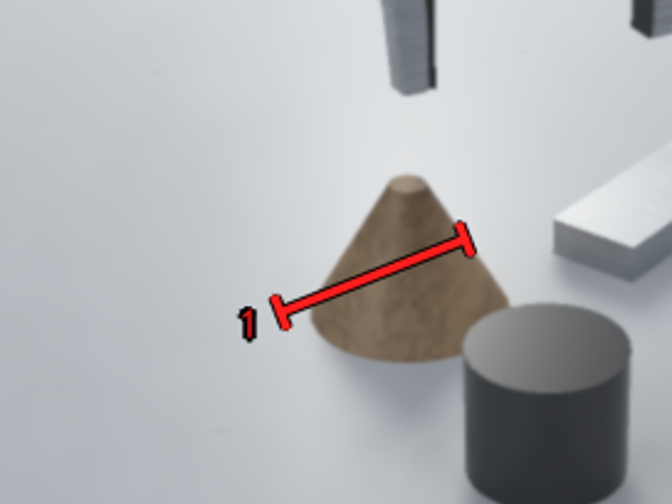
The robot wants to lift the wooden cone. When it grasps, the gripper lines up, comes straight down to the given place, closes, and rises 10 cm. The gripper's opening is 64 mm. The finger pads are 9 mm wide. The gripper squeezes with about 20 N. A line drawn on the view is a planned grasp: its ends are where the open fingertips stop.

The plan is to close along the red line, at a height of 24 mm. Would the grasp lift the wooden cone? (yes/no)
no
